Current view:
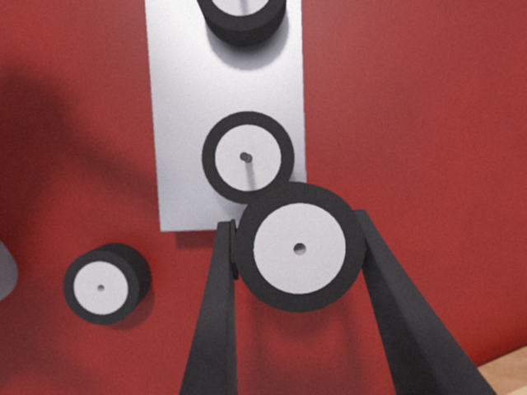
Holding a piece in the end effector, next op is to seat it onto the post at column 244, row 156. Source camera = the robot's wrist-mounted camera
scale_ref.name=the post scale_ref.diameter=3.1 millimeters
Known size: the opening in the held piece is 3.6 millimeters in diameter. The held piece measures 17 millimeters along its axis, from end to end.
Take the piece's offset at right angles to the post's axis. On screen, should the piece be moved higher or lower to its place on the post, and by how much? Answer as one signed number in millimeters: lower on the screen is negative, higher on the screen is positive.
+26.1 mm
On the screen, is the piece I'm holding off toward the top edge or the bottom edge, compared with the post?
bottom
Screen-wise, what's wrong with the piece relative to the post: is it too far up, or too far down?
It's too far down on the screen.
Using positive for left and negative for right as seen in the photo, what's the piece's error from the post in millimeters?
-15.9 mm
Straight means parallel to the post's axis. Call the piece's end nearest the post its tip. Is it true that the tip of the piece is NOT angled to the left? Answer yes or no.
no
